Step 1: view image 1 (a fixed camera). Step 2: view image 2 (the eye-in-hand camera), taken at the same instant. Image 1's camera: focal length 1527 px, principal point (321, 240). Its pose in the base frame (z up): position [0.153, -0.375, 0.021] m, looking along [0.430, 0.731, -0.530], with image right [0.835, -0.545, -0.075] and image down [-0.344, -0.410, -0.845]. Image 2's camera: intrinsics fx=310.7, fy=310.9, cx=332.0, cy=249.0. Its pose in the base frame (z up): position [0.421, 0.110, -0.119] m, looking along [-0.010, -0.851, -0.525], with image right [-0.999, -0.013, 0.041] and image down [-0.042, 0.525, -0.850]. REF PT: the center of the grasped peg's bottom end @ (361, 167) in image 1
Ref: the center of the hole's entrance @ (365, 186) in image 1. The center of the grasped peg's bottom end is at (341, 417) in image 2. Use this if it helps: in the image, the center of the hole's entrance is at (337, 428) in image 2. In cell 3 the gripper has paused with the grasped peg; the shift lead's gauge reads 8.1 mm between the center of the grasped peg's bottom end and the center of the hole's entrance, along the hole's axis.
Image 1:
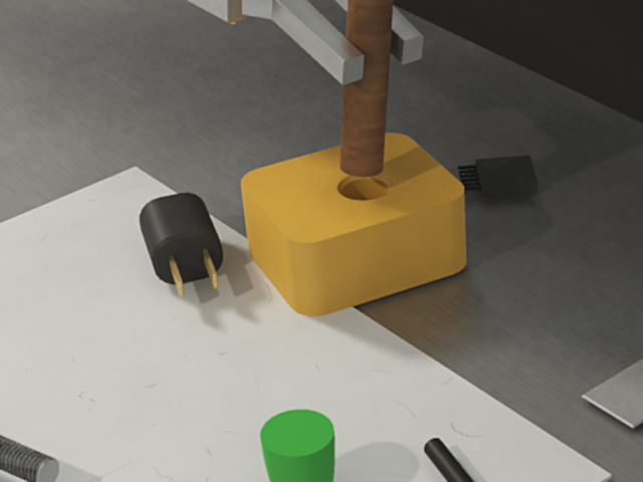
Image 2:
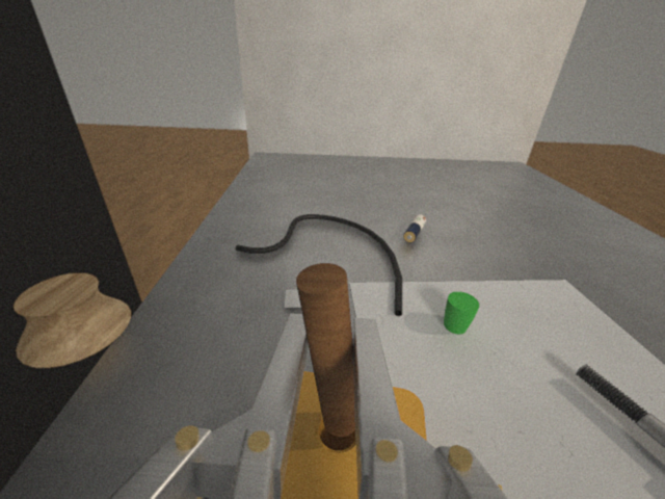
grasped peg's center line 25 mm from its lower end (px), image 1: (364, 104)
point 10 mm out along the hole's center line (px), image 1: (363, 162)
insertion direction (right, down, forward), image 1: [0.08, 0.84, 0.53]
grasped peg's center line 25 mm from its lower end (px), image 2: (336, 382)
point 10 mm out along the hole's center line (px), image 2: (339, 415)
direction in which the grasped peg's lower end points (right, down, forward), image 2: [0.09, 0.85, 0.52]
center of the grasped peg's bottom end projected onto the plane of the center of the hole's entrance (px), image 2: (340, 428)
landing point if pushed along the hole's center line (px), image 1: (362, 187)

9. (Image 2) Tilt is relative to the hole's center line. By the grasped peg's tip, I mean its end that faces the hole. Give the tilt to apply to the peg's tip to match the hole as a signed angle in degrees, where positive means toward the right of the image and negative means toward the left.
-8°

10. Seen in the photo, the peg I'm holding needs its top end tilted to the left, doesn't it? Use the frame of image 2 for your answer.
No

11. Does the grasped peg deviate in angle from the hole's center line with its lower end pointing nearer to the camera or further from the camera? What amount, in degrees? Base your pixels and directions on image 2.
1° further

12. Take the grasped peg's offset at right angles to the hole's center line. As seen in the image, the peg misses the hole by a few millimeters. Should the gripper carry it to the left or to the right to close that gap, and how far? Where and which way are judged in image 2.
To the left, 1 mm

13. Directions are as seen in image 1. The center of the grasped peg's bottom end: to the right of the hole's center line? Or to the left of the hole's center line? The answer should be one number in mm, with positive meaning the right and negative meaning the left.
-1

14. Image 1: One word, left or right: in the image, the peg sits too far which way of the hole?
left
